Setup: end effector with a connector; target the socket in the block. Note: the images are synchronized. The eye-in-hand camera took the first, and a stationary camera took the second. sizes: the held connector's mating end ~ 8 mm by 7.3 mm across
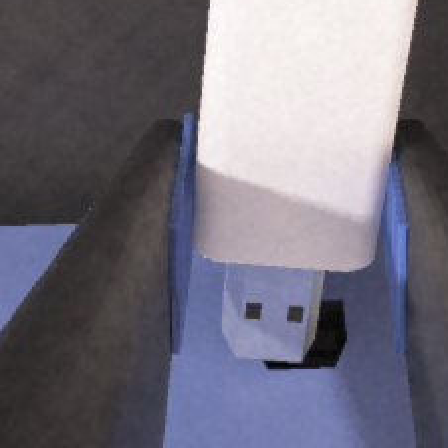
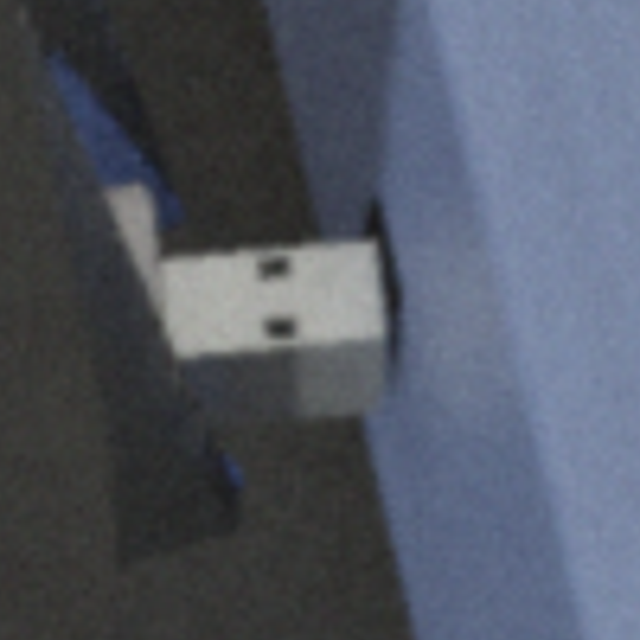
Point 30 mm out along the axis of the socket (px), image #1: (298, 68)
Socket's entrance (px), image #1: (299, 334)
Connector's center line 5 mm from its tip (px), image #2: (288, 325)
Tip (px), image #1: (268, 330)
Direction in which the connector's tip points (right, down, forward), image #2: [0.99, -0.09, -0.05]
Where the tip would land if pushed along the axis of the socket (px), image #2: (394, 314)
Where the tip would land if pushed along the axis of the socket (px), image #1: (268, 336)

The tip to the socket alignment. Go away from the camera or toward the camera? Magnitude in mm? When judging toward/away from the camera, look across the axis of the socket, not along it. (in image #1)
0 mm

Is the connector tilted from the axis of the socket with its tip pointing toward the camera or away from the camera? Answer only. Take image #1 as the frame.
Toward

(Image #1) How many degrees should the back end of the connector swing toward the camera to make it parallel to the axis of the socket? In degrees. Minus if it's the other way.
4
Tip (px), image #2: (380, 316)

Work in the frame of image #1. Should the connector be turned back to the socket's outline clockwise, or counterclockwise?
counterclockwise
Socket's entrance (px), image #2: (383, 272)
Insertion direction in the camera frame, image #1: [0.03, 0.81, 0.59]
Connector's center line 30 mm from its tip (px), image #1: (304, 47)

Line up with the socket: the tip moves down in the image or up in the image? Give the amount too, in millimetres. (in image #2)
Up, 2 mm

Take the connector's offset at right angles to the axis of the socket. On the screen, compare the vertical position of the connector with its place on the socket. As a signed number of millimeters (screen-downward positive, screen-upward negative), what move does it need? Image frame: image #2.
-2 mm
